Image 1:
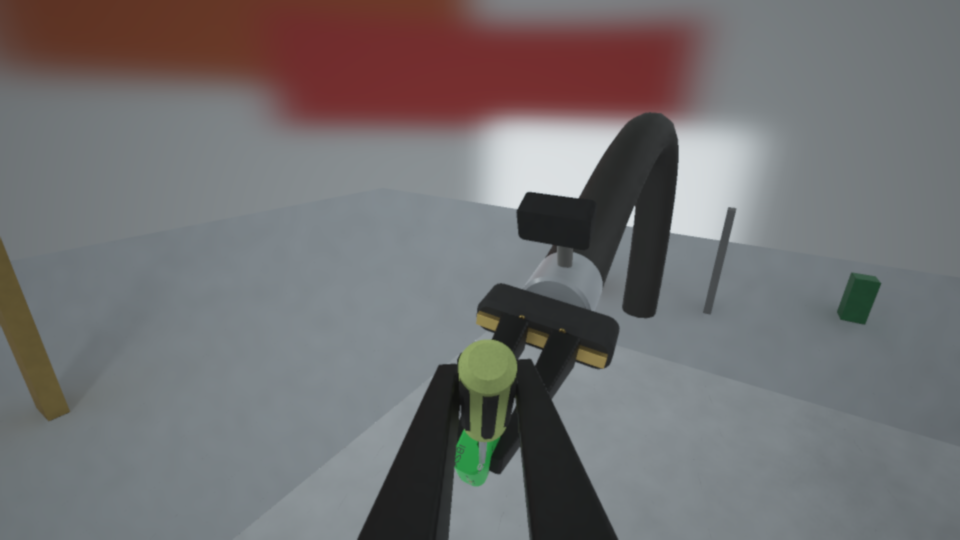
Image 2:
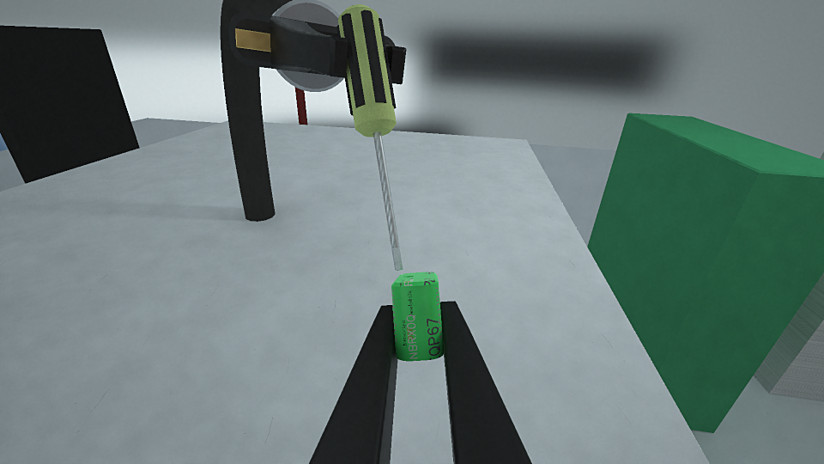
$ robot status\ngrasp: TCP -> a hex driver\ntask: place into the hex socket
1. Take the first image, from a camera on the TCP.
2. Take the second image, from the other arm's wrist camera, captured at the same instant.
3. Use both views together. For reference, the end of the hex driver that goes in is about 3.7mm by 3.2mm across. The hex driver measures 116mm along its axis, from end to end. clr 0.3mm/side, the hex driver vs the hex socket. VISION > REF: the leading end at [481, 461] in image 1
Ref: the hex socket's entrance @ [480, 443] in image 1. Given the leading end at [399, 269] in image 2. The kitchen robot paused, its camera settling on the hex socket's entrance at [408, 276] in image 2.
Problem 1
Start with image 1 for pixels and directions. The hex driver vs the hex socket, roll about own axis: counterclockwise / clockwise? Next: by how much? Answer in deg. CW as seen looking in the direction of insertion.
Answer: Can't tell exactly from this view: probably between 19.0° counterclockwise and 53.0° counterclockwise. I'd look again from closer, or from another side.
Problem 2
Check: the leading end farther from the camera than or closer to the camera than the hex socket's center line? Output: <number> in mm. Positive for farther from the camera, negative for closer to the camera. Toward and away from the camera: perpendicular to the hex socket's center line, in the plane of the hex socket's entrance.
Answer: -9
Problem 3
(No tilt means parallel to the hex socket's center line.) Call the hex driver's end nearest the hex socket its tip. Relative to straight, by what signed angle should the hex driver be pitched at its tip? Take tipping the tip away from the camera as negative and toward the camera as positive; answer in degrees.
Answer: +1.9°
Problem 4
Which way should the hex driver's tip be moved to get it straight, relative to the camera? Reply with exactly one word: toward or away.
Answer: toward
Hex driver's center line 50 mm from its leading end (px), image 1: [483, 430]
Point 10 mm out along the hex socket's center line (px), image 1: [479, 438]
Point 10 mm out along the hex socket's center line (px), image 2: [406, 252]
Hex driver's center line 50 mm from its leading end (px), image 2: [381, 158]
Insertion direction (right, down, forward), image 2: [0.07, 1.00, -0.04]
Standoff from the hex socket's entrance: 2 mm
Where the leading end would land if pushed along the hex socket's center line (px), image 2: [399, 275]
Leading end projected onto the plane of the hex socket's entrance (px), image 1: [482, 462]
